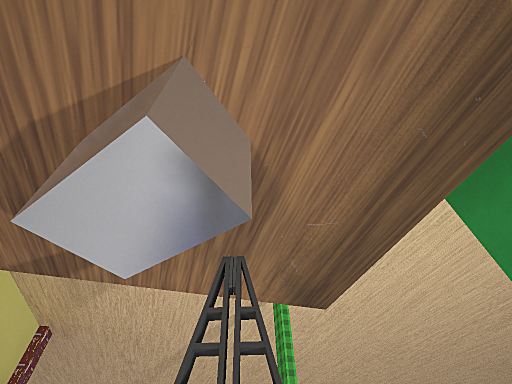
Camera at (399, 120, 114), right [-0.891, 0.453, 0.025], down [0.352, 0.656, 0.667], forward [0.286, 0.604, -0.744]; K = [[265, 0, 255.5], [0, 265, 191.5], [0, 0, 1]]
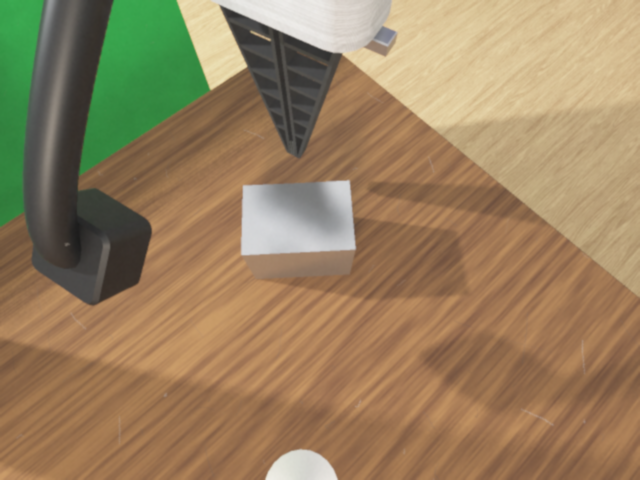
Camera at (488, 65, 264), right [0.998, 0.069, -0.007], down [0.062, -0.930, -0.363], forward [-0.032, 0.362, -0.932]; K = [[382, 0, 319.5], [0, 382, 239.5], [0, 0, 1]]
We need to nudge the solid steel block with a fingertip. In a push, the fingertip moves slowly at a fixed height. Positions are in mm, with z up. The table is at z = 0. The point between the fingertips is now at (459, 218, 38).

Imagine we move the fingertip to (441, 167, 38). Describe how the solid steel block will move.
It slides, and turns counterclockwise by about 30° (seen from above).
